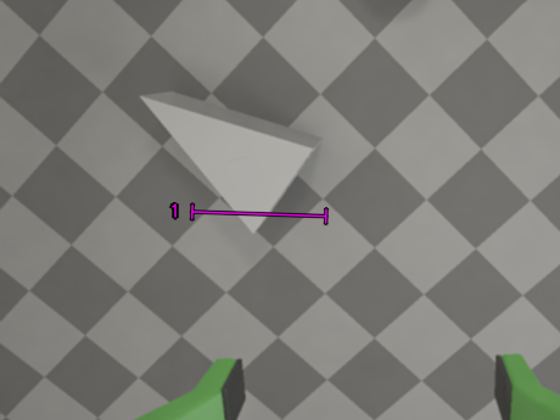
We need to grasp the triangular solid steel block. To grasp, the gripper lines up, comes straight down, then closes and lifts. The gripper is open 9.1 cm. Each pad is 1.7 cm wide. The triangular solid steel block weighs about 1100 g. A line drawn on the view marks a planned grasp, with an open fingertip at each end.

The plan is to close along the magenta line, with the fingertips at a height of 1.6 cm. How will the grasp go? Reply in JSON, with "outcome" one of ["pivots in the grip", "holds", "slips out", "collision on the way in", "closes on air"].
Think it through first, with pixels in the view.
Open fingertips: [192, 211] and [326, 216]
Way in: clear.
The fingers overlap it by 2.5 cm from their tips.
They meet a corner or a slope.
That's too steep for friction to hold.
Answer: {"outcome": "slips out"}
